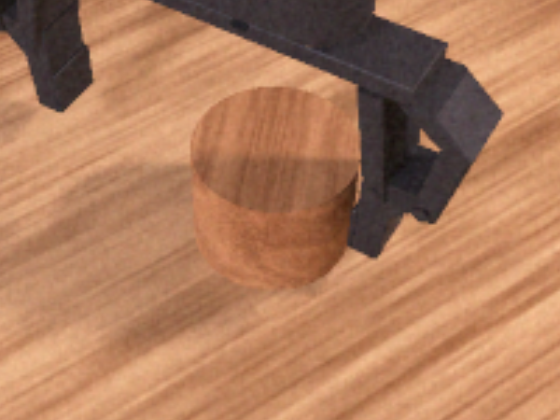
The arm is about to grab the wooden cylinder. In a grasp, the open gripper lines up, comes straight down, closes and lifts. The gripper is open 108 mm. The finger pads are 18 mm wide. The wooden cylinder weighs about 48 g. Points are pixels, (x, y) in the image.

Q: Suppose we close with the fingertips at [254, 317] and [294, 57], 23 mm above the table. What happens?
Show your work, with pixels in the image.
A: Way in: clear.
The fingers overlap it by 16 mm from their tips.
Width at the pads: 50 mm
Once gripped, the pads press on it head-on.
Weight: about 48 g
Center of mass: [273, 188], 0 mm horizontally from the middle of where it's gripped
The pads can hold that.
Answer: It's held firmly, and lifts cleanly.
